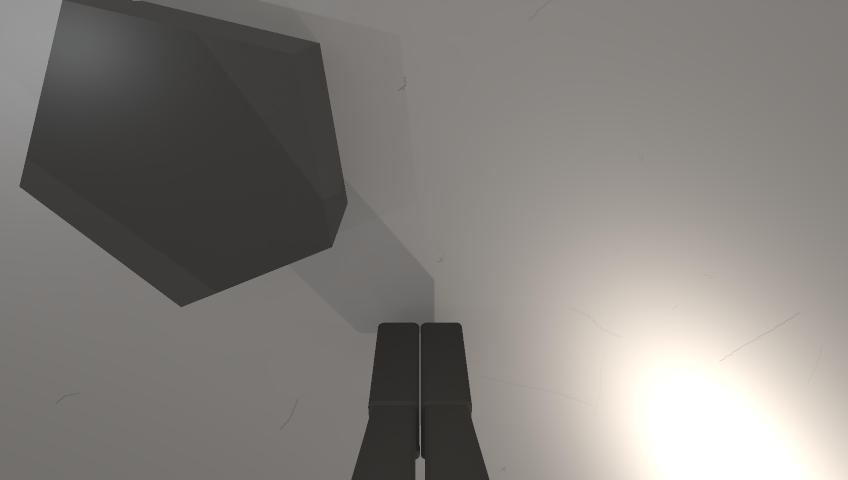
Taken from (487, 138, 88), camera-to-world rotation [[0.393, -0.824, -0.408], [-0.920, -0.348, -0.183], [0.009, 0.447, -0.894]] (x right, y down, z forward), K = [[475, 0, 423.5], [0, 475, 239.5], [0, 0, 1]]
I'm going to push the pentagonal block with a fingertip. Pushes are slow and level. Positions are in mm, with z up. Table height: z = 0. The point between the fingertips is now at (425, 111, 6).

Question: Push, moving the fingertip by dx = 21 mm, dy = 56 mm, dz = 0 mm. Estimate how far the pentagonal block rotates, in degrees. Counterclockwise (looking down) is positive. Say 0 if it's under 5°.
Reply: -24
